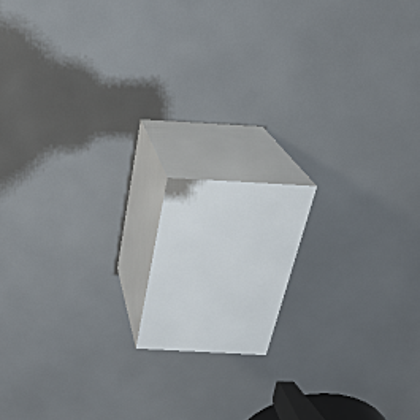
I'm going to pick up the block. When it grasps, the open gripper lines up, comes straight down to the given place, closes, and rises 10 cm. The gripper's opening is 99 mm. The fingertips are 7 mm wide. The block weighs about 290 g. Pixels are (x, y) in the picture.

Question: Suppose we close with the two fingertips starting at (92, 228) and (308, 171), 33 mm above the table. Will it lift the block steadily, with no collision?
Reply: Yes
